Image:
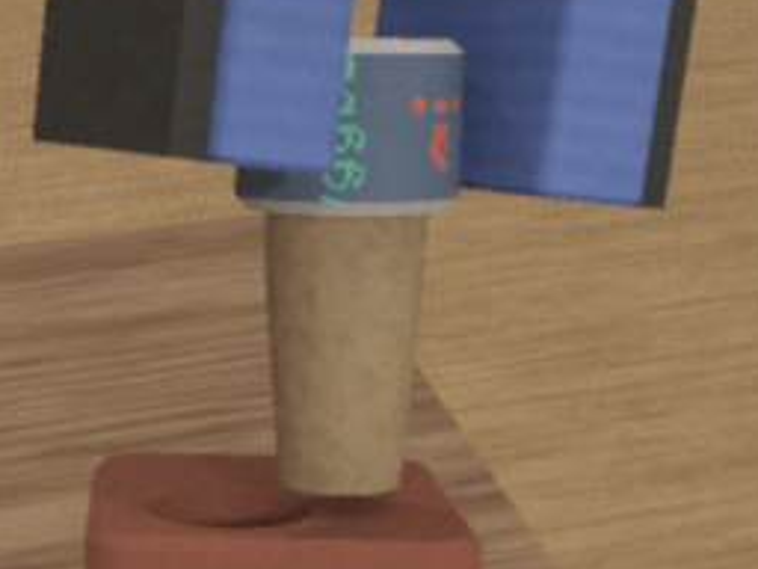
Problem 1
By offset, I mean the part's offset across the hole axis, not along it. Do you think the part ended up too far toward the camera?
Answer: No

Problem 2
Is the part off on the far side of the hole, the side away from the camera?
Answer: Yes

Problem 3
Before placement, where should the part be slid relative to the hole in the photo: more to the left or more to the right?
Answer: It should be slid more to the left.

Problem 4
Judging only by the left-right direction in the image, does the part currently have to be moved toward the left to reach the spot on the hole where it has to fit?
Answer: Yes
